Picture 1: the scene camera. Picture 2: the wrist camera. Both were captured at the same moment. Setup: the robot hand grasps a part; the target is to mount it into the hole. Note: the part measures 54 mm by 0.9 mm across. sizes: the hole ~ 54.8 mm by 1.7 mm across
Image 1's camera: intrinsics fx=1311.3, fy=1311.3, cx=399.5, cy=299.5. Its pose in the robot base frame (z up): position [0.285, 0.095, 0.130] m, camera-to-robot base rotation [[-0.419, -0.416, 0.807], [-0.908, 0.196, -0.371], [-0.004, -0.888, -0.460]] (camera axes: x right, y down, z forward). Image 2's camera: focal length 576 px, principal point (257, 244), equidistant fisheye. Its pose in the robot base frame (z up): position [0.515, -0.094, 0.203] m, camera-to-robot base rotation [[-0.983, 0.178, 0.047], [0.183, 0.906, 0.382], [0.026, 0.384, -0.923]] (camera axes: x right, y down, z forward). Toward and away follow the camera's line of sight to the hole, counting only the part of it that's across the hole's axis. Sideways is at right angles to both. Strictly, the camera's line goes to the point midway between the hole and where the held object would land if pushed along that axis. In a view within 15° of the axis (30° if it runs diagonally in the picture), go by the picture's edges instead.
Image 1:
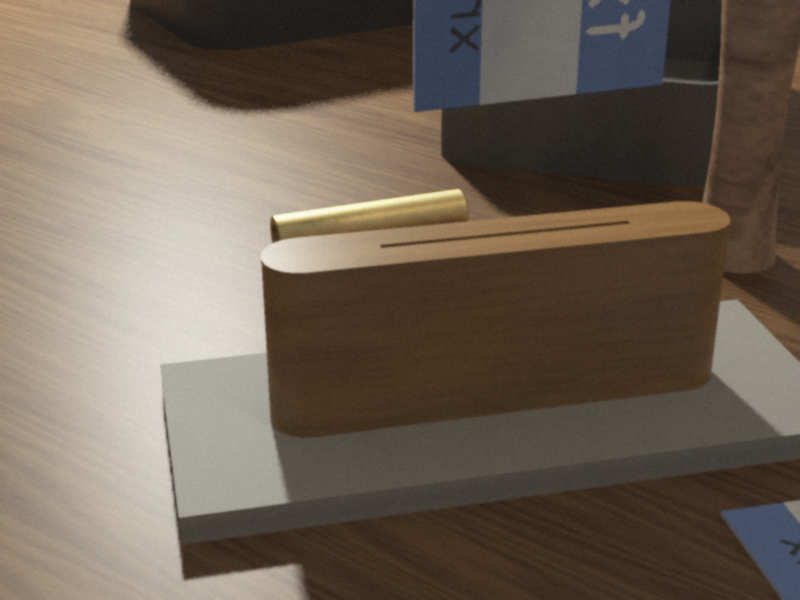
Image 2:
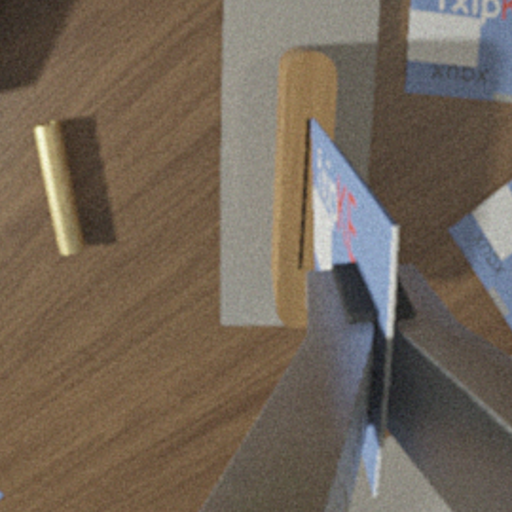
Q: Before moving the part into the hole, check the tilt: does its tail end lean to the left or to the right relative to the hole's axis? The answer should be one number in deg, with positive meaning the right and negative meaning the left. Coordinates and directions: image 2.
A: 1

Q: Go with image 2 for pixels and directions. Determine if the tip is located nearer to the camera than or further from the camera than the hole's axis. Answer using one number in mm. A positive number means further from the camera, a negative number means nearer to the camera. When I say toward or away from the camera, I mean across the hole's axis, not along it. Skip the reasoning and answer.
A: -5.7

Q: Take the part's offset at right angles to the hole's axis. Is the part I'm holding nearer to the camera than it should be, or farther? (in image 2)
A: It's nearer than it should be.

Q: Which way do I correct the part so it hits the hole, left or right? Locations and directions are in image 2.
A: left

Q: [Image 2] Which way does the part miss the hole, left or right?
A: right

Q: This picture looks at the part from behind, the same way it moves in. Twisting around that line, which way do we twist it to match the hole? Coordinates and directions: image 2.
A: Clockwise.

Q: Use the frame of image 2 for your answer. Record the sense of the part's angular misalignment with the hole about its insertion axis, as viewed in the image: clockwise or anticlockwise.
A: anticlockwise

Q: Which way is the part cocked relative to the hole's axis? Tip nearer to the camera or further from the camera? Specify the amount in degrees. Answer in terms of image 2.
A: 0 degrees

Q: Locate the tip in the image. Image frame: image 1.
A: (540, 97)

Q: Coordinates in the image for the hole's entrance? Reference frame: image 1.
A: (507, 234)

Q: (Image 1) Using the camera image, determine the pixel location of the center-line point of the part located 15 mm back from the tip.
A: (544, 25)

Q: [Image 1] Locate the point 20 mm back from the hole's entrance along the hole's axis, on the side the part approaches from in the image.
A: (510, 144)

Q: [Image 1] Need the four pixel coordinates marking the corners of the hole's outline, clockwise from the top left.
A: (382, 244), (624, 220), (627, 223), (384, 247)

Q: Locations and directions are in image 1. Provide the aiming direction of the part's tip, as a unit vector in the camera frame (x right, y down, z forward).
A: [0.00, 0.88, 0.47]

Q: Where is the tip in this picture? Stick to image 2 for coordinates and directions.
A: (315, 208)

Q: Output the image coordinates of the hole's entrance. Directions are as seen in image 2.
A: (304, 197)

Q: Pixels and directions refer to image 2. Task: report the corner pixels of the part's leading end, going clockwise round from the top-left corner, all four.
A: (311, 122), (315, 121), (318, 285), (315, 286)

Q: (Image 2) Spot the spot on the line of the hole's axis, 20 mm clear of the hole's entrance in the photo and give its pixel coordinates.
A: (311, 216)

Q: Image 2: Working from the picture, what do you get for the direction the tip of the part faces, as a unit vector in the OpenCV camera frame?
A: [-0.04, -0.39, 0.92]

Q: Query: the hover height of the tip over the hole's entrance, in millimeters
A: 29.5 mm

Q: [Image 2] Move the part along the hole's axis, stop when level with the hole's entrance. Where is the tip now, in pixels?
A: (305, 180)

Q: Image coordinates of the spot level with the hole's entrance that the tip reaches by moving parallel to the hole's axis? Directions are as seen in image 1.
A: (534, 231)
